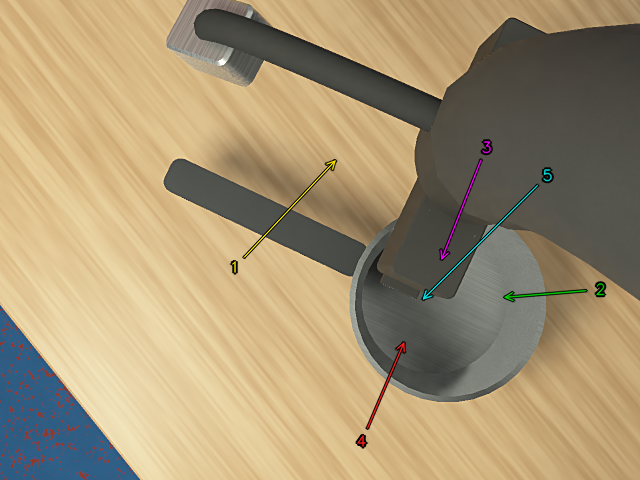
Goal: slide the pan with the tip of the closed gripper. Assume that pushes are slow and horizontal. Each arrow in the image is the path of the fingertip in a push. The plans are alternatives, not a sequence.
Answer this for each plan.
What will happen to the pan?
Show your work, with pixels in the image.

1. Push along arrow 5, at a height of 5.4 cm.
Center of mass: [426, 295]
Path: [537, 185] to [423, 298]
Looking along the push, its line passes 0.2 cm right of the center of mass.
That leaves almost no lever to turn it.
Answer: It slides along with almost no turn.

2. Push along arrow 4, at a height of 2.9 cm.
Center of mass: [426, 295]
Path: [367, 428] to [403, 343]
Looking along the push, its line passes 0.2 cm left of the center of mass.
That leaves almost no lever to turn it.
Answer: It slides along with almost no turn.

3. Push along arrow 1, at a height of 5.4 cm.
Center of mass: [426, 295]
Path: [244, 257] to [334, 161]
Looking along the push, its line passes 10.1 cm left of the center of mass.
Pushing on the left turns it clockwise.
Answer: It slides, and turns clockwise by about 40° (seen from above).
